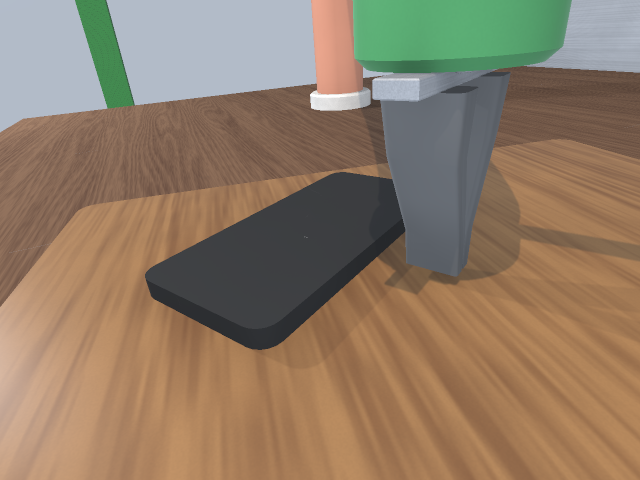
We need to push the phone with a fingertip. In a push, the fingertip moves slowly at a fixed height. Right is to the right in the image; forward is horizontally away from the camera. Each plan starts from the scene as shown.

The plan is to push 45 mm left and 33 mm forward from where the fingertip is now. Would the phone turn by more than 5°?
No.

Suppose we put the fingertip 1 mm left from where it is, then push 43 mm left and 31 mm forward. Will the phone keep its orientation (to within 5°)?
Yes

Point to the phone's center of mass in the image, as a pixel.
(313, 231)

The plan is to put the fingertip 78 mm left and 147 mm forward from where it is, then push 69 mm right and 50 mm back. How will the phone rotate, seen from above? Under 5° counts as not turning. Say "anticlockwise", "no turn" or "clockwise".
clockwise

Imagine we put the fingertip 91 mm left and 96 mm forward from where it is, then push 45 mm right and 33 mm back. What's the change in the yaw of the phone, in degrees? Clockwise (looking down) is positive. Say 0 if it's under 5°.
22

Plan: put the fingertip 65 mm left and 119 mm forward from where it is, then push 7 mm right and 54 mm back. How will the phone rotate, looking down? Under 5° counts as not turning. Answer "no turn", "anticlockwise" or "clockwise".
clockwise

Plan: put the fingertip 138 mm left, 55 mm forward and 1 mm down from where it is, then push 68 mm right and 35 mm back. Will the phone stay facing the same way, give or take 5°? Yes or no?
No

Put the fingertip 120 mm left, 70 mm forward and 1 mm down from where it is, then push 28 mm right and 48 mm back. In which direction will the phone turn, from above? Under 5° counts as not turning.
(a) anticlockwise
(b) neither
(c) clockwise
a

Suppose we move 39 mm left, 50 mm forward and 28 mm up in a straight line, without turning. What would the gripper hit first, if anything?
Nothing

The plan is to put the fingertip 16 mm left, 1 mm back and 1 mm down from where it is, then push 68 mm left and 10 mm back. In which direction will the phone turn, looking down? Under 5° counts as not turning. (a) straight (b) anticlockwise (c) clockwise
c
